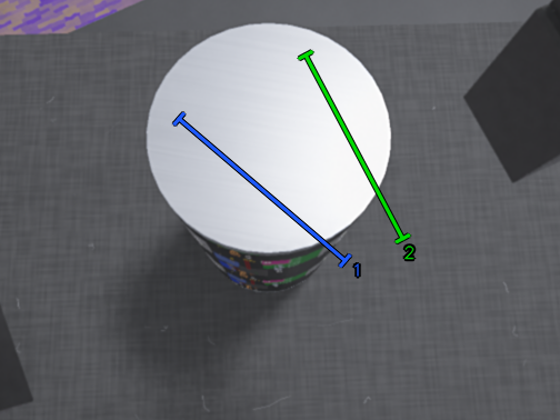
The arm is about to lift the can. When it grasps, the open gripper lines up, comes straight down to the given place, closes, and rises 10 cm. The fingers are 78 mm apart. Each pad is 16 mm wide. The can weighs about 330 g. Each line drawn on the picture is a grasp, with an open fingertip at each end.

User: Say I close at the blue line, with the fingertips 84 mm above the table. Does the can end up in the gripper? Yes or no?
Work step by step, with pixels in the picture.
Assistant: Open fingertips: (179, 118) and (345, 260)
Way in: clear.
The fingers overlap it by 38 mm from their tips.
Width at the pads: 65 mm
Once gripped, the pads press on it head-on.
Weight: about 330 g
Center of mass: (268, 197), 5 mm horizontally from the middle of where it's gripped
The pads can hold that.
Answer: Yes
